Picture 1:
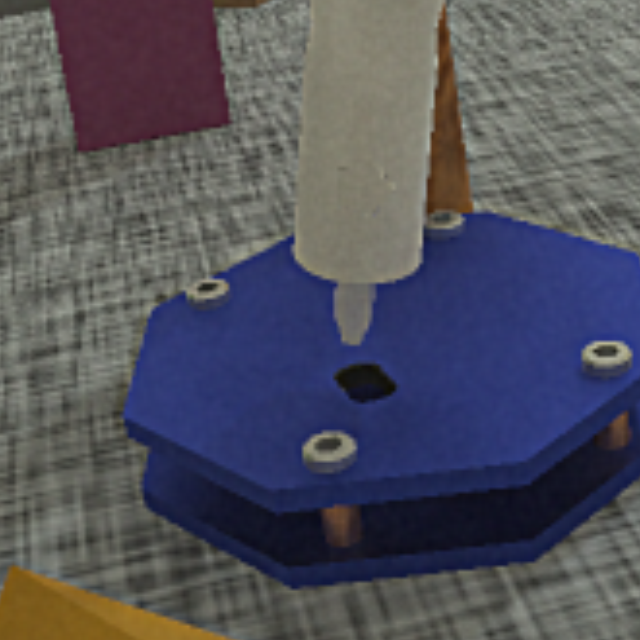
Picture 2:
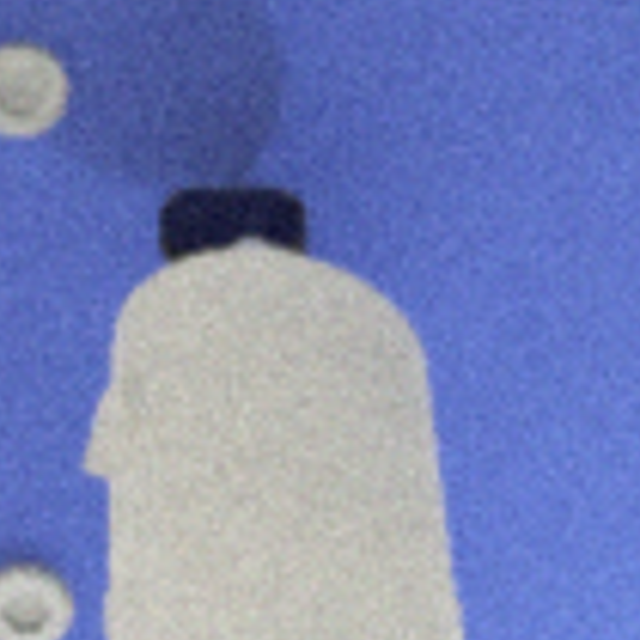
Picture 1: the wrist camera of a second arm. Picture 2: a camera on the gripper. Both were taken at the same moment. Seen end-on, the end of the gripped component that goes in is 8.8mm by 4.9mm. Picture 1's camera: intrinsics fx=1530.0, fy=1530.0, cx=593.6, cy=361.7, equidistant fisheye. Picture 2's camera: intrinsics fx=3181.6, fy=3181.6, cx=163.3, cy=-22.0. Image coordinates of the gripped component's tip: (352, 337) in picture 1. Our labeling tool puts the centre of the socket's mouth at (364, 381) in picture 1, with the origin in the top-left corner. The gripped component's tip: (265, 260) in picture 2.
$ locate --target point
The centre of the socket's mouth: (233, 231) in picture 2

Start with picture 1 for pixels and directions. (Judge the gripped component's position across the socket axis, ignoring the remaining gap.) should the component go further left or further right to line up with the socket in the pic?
further right

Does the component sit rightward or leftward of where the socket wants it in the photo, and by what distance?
Leftward, 1 mm

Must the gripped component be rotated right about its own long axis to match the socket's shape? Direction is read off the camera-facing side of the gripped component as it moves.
yes

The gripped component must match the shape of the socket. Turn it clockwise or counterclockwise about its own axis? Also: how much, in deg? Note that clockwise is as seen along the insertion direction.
22° counterclockwise

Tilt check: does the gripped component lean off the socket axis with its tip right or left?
left

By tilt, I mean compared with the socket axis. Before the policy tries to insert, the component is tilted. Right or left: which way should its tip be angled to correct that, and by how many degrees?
Right, 11 degrees

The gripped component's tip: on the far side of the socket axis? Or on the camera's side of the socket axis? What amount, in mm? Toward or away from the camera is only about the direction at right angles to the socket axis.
2 mm to the far side

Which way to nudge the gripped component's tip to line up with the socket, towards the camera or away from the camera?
towards

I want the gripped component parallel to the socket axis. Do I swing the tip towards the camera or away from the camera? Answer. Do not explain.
away
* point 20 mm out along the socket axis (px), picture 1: (344, 247)
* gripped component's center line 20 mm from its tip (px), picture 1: (361, 195)
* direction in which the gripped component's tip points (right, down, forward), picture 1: [-0.12, 0.91, 0.40]
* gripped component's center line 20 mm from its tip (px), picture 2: (274, 435)
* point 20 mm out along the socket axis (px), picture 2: (237, 343)
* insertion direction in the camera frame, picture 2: [0.01, -0.29, 0.96]
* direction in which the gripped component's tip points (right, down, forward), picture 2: [0.00, -0.48, 0.88]
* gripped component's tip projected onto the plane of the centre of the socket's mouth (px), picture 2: (263, 229)
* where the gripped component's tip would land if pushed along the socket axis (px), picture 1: (358, 375)

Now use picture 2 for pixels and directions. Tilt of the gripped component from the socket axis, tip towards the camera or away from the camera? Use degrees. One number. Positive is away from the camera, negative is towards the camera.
-12

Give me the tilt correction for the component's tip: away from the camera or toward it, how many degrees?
Away from the camera, 12°
